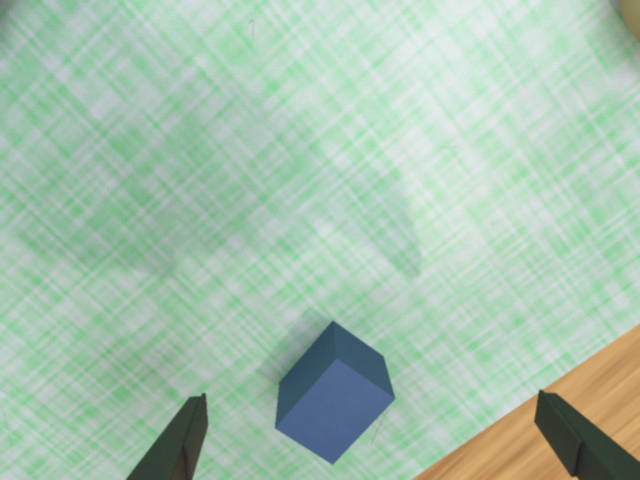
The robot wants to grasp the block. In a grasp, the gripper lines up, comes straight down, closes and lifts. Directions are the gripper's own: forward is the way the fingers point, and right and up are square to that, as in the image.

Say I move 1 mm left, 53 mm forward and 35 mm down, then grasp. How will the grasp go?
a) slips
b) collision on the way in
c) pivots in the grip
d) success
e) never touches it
d

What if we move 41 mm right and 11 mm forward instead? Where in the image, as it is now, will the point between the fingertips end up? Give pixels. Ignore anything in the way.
(517, 379)

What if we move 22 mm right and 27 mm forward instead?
(435, 351)
